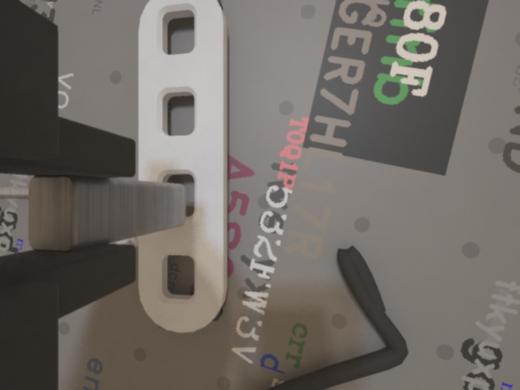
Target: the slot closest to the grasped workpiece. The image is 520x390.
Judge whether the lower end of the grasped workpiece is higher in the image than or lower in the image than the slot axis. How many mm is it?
3.7 mm lower

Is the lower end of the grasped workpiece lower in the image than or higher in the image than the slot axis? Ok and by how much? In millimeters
3.7 mm lower

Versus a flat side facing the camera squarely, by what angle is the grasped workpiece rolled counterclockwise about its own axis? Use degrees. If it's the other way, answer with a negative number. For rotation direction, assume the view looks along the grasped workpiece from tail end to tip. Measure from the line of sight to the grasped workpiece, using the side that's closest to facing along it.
-4.1

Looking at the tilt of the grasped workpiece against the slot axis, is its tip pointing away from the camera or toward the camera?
Toward

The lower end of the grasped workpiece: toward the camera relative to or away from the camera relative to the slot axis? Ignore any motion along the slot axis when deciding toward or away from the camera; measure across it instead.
Toward

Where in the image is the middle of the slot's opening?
[176, 195]

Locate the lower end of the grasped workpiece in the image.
[171, 205]

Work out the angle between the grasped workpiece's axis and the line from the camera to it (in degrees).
29.7

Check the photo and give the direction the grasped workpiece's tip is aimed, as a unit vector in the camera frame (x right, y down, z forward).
[0.20, 0.00, 0.98]

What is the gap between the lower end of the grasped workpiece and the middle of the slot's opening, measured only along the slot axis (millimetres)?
7.6

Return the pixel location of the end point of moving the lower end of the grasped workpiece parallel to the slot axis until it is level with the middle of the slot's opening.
[180, 204]

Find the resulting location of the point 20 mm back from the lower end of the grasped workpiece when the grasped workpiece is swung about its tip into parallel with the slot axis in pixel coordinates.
[140, 207]

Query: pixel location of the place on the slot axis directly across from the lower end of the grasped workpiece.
[167, 195]
